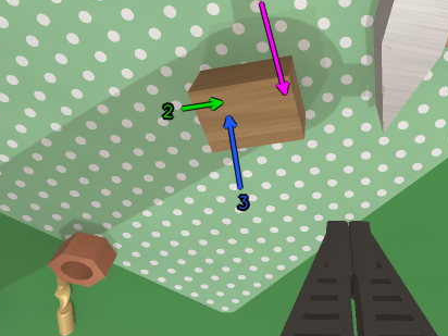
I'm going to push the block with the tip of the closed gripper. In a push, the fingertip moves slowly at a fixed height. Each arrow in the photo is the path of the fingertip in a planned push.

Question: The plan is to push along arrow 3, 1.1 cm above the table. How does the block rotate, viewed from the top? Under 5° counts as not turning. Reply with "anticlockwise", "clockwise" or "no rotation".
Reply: clockwise
